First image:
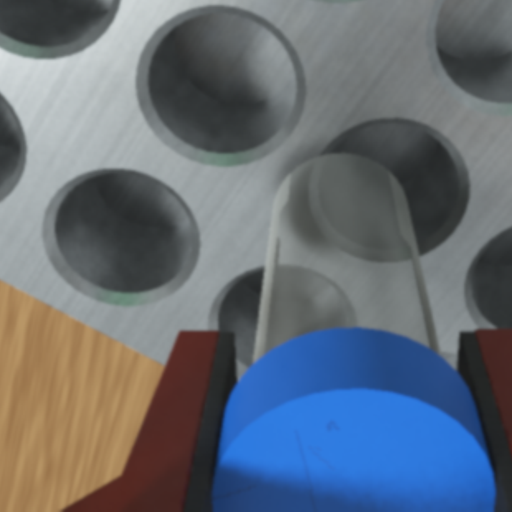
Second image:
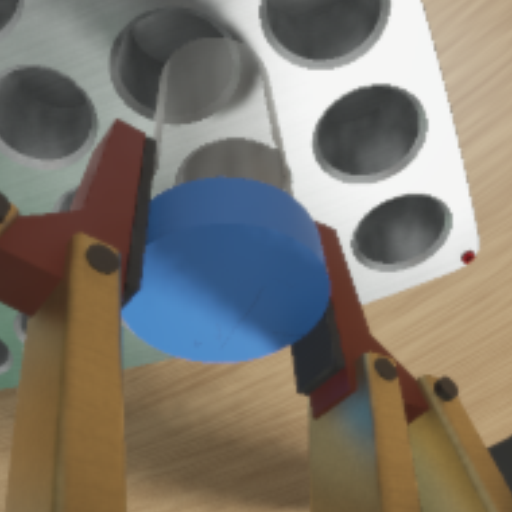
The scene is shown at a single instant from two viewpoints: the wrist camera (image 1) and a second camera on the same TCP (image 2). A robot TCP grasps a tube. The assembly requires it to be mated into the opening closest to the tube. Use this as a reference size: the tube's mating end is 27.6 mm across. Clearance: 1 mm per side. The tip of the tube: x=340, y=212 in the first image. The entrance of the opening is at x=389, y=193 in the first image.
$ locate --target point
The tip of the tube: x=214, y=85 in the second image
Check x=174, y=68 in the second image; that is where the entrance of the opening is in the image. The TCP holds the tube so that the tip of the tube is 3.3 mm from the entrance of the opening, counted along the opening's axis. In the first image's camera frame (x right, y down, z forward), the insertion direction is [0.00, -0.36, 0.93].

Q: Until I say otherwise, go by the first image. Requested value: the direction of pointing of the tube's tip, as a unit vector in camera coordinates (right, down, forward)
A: [0.00, -0.36, 0.93]
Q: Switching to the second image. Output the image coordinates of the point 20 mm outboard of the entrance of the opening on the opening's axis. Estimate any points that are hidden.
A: x=171, y=108
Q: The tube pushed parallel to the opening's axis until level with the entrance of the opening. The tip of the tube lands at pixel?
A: x=214, y=79
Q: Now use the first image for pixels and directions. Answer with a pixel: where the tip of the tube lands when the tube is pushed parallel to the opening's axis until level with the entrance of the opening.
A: x=339, y=205
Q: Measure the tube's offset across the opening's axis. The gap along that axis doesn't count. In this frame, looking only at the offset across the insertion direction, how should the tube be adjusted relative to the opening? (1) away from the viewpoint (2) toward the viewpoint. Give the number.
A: 2
